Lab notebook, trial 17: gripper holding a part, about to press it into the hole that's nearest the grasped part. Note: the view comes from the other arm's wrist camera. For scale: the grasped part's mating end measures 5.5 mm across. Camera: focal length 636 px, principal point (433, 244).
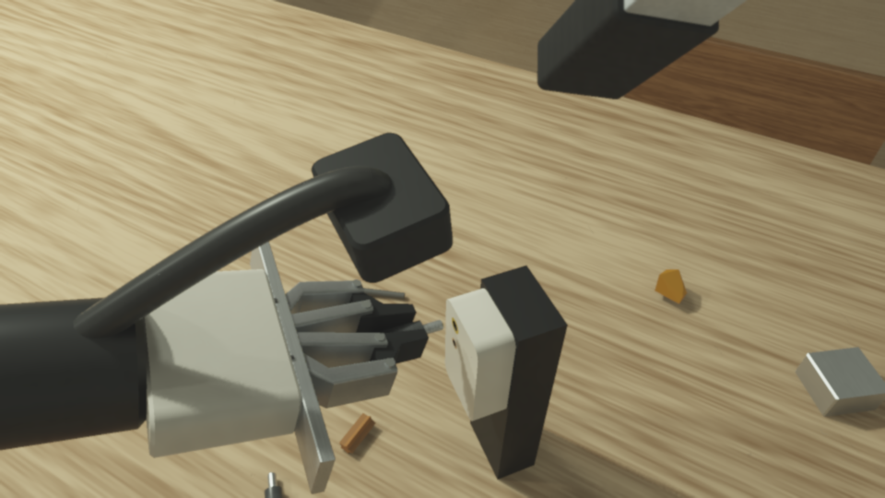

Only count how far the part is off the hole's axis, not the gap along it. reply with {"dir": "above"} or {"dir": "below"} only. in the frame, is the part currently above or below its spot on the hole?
{"dir": "above"}
